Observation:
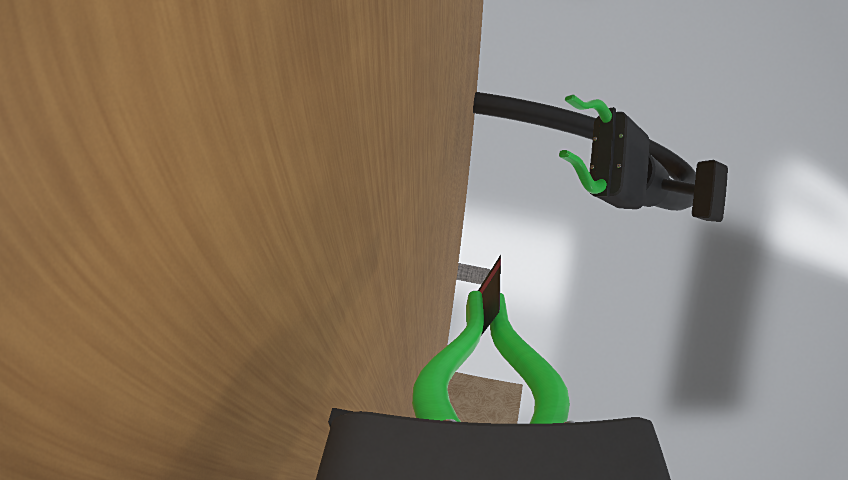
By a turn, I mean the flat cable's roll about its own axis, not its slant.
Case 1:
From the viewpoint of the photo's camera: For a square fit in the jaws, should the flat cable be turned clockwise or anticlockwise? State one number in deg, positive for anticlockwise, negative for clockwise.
17
